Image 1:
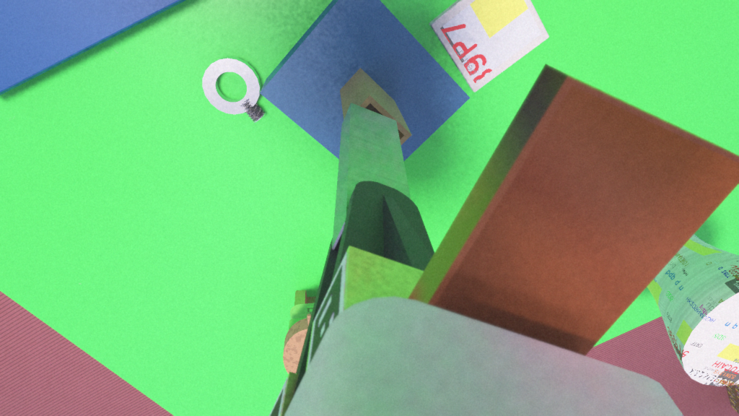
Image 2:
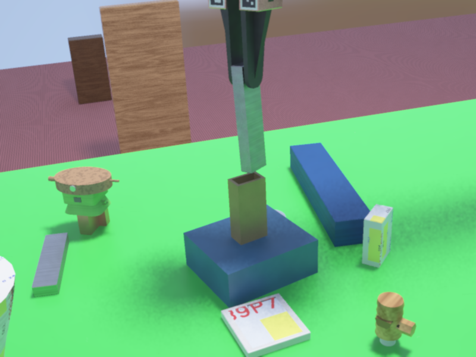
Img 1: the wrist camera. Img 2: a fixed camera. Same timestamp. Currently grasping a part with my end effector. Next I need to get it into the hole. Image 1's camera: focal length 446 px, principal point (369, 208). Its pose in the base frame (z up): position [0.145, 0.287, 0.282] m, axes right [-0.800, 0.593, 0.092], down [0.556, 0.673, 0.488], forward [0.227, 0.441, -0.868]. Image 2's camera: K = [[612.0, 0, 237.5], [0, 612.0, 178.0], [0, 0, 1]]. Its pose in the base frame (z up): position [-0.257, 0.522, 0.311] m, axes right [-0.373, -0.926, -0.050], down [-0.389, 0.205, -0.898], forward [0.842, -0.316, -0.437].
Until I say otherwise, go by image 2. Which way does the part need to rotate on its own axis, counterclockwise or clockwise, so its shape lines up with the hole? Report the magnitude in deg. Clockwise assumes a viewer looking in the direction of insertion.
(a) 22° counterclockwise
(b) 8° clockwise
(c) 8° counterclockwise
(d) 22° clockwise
d

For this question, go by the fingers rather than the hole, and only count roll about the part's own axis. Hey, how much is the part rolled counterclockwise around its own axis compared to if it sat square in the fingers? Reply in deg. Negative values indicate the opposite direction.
0

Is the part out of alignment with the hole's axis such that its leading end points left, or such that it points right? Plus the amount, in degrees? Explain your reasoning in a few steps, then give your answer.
Leading end at (253, 168)
50 mm back along its center line: (248, 110)
If it were straight, that would be at (251, 111)
The difference has a component of 2.7 px left
At about 1.26 px/mm, that's 2.7 / 1.26 = 2.1 mm
Its back end leans asin(2.1 / 50) = 2° that way, so its leading end points right
Answer: 2° right

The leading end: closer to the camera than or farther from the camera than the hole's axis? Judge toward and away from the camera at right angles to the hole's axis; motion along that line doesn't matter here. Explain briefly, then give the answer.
Image 2: leading end at (253, 168), hole at (246, 178)
Image 1: leading end at (368, 122), hole at (378, 128)
Let g be the gap along the axis, d the offset away from image 2's camera, and s the offset to the right in image 2
s ≈ 6.6 mm
In image 2 it looks 7.7 mm out along the axis: 0.9 g + 0.44 d = 7.7
In image 1 it looks -3.0 mm across the axis (right is positive): -1.0 d + 0.06 s = -3.0
Solving: g = 6.9 mm, d = 3.4 mm
Answer: farther

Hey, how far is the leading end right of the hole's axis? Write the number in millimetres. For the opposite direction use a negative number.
+6.6

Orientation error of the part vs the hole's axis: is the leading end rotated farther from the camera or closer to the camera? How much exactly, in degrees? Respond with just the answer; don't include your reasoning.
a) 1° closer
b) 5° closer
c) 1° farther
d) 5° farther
b

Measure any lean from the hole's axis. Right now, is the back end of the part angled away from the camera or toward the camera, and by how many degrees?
Away from the camera, 5 degrees
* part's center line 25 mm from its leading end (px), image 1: (370, 147)
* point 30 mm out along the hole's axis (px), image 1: (386, 154)
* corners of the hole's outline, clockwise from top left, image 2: (231, 179), (253, 172), (261, 177), (238, 184)
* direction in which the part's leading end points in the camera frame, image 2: [0.09, 0.93, 0.36]
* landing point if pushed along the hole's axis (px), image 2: (254, 176)
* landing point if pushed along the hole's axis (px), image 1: (367, 117)

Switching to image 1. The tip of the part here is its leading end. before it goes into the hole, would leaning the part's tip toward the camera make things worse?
yes

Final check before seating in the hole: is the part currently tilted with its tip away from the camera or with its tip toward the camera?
It is tilted with its tip 2° toward the camera.
